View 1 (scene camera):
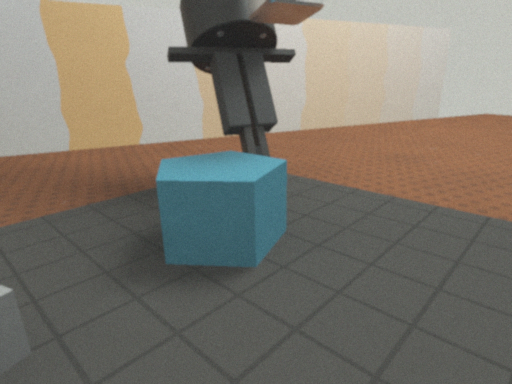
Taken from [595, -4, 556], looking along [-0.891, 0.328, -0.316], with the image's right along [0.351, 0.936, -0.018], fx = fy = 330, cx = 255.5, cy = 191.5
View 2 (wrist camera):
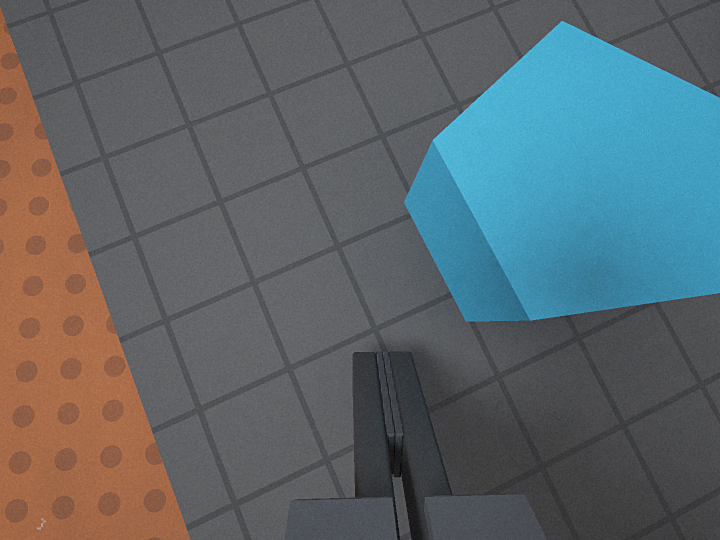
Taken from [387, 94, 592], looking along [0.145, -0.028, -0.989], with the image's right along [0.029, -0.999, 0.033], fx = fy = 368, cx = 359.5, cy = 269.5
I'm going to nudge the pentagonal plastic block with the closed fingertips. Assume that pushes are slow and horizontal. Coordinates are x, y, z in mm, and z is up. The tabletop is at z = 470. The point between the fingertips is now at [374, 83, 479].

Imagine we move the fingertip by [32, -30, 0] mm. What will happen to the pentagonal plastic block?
It slides along with almost no turn.
